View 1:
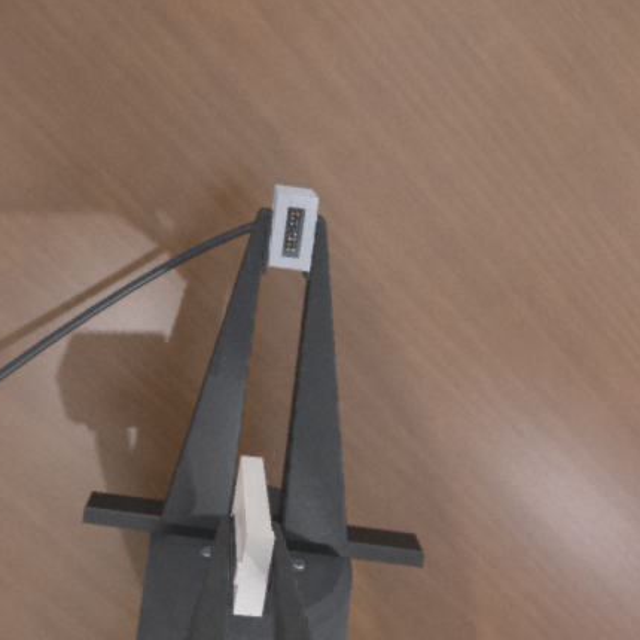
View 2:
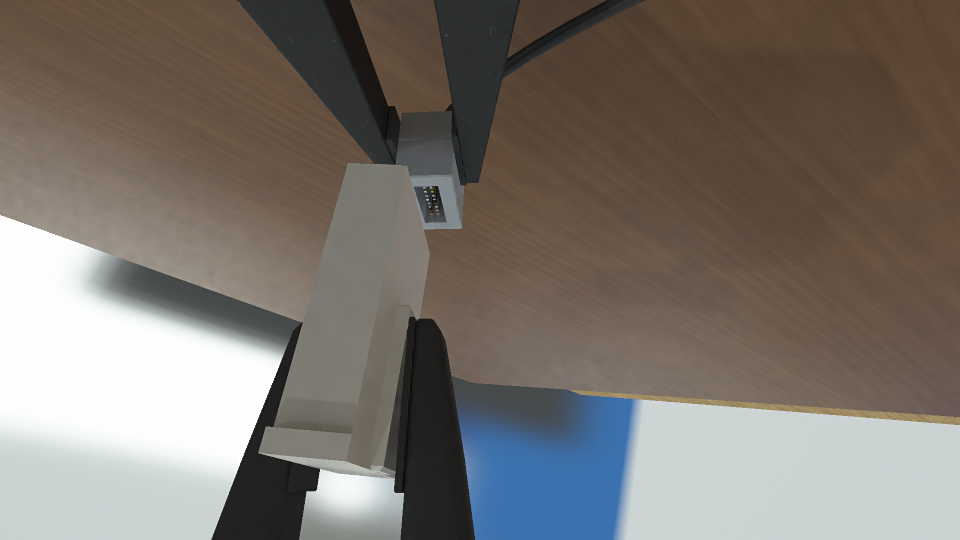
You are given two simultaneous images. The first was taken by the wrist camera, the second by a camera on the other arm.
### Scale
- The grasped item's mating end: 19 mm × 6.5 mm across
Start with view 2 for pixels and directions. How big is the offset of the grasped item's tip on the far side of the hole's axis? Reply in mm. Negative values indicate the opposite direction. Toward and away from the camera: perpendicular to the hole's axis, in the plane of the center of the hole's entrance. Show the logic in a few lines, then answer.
View 2: tip at (395, 212), hole at (431, 205)
View 1: tip at (246, 486), hole at (293, 232)
Let g be the gap along the axis, d the offset away from view 2's camera, and s the offset to the right in view 2
s ≈ -6.2 mm
In view 2 it looks 1.2 mm out along the axis: 0.84 g + 0.55 d + 0.01 s = 1.2
In view 1 it looks 66.4 mm out along the axis: 0.24 g - 0.75 d - 0.61 s = 66.4
Solving: g = 46.4 mm, d = -68.6 mm
Answer: -68.6
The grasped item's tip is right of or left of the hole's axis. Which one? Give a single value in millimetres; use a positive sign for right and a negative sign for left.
-6.2
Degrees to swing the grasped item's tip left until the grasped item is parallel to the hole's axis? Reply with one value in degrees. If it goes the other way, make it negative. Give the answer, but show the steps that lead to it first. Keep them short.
Tip at (395, 212)
20 mm back along its center line: (362, 367)
If it were straight, that would be at (377, 370)
The difference has a component of 14.9 px left
At about 9.54 px/mm, that's 14.9 / 9.54 = 1.6 mm
Its tail end leans asin(1.6 / 20) = 5° that way, so its tip points right
Answer: 5
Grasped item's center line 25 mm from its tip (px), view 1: (252, 558)
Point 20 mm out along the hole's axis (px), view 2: (426, 265)
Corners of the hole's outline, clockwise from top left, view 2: (413, 186), (438, 186), (446, 222), (425, 222)
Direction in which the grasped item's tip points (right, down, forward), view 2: [0.09, -0.88, 0.46]
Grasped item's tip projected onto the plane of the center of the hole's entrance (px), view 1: (247, 402)
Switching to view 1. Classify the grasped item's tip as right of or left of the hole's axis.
Left
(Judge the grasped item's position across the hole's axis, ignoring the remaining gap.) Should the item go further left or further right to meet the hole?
right
